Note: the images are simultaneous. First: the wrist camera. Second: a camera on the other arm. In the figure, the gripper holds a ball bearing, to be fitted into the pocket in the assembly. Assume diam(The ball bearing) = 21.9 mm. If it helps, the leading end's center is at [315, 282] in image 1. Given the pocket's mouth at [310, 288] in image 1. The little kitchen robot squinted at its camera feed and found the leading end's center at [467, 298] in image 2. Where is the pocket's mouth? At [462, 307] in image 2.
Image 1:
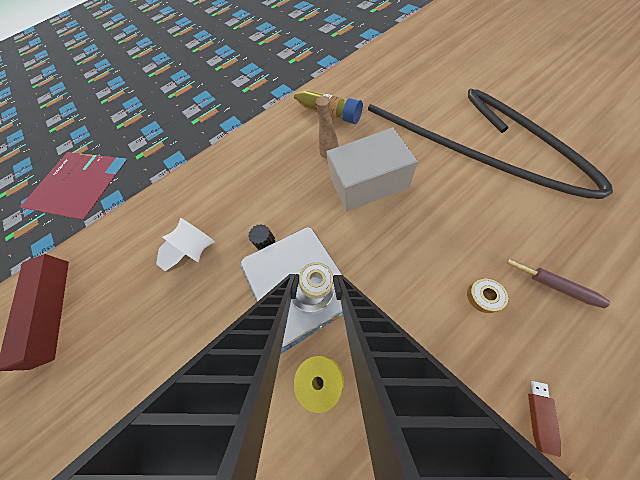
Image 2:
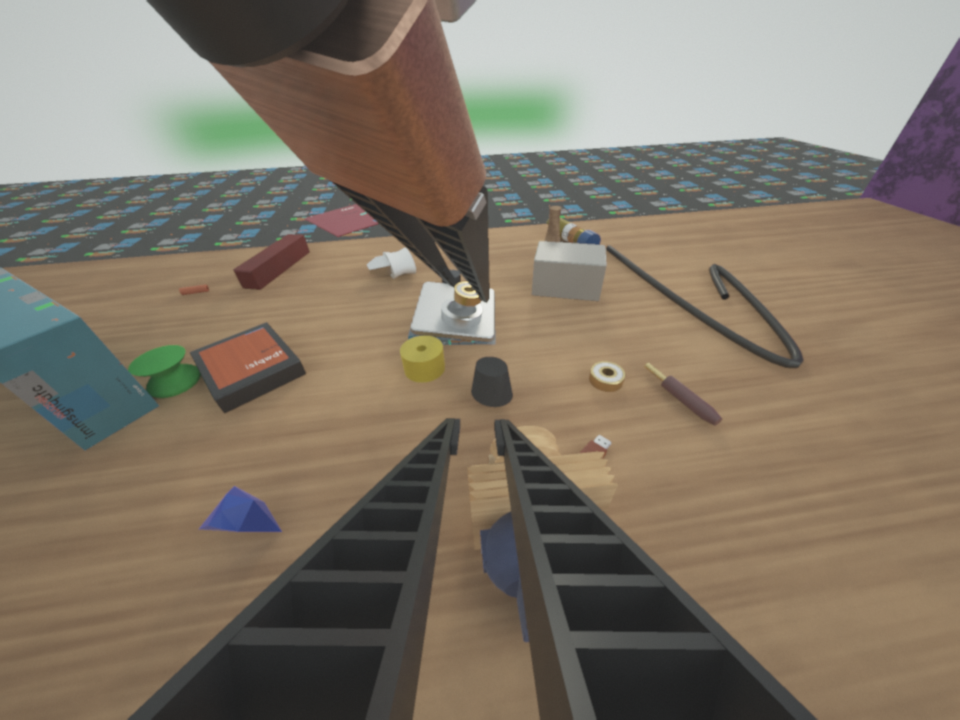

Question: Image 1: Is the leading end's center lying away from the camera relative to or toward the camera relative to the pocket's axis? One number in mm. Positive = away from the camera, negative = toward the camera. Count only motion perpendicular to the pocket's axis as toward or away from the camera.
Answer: 0.2
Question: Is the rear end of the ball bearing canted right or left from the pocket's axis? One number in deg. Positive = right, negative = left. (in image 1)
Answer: 3
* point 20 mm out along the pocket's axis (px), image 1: [309, 277]
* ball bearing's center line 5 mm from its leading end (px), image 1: [316, 279]
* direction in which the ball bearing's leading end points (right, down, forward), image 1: [-0.03, 0.49, 0.87]
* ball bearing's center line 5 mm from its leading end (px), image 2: [468, 292]
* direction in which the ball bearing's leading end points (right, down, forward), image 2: [-0.15, 0.73, 0.67]
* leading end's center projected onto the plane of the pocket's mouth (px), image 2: [466, 309]
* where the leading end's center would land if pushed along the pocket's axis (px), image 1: [316, 286]
